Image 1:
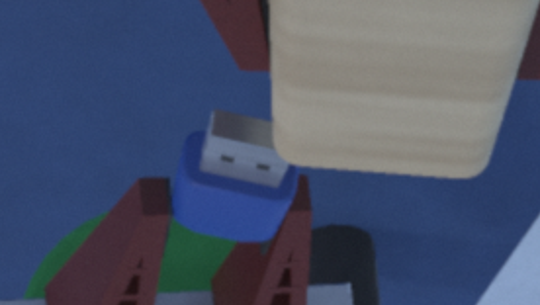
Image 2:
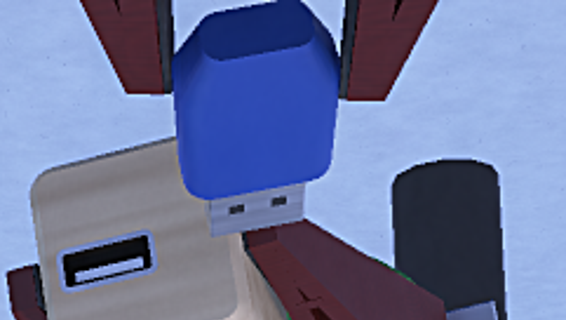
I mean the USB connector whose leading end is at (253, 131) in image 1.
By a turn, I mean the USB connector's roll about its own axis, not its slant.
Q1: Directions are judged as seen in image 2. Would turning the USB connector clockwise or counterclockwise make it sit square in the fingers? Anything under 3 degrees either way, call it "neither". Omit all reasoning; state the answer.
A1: Clockwise

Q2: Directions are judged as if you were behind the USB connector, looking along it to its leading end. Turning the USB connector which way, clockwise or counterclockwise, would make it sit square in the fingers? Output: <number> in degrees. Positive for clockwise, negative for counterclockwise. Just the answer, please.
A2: 14

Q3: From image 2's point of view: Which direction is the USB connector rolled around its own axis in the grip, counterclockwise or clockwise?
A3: Counterclockwise

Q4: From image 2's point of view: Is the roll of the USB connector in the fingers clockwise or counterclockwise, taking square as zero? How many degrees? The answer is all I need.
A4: Counterclockwise, 14 degrees
